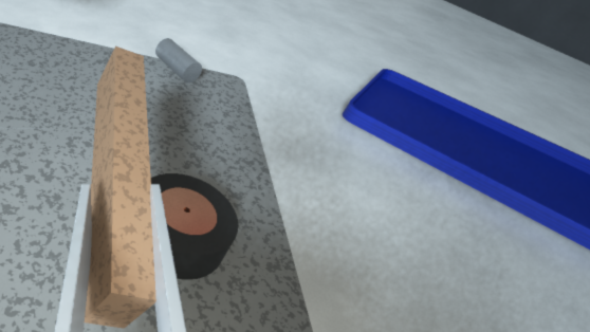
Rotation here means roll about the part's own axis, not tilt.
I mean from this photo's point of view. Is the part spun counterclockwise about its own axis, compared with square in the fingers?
no
